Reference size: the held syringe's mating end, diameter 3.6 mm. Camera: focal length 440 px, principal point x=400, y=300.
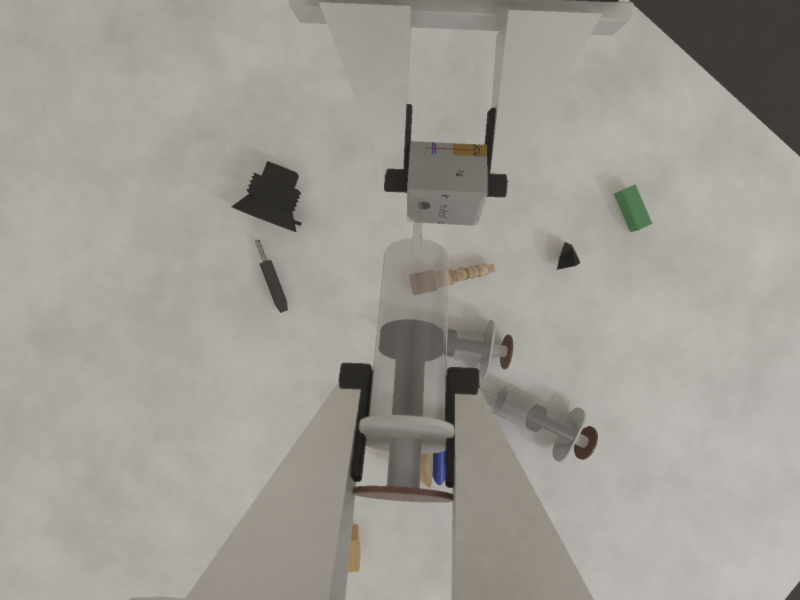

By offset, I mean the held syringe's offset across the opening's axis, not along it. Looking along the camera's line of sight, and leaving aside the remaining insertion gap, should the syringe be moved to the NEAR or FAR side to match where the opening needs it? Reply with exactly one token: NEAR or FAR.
NEAR
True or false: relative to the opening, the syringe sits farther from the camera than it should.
True
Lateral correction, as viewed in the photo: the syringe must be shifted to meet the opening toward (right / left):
Right
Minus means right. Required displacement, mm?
-1.8 mm
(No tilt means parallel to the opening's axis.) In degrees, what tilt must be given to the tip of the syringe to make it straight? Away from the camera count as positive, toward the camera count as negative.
-5.6°
